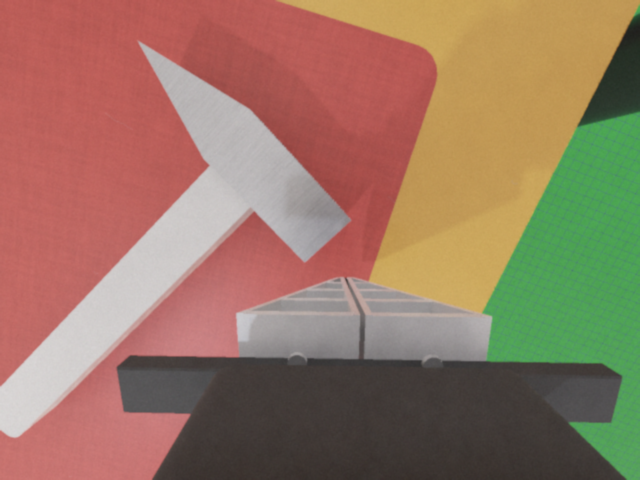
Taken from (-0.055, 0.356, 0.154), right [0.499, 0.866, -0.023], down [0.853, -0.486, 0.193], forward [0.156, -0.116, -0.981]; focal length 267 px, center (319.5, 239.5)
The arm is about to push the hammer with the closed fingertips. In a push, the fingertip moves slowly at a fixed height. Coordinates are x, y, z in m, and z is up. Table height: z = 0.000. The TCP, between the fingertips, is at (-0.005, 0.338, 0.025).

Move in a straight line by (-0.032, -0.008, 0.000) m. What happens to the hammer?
It slides along with almost no turn.
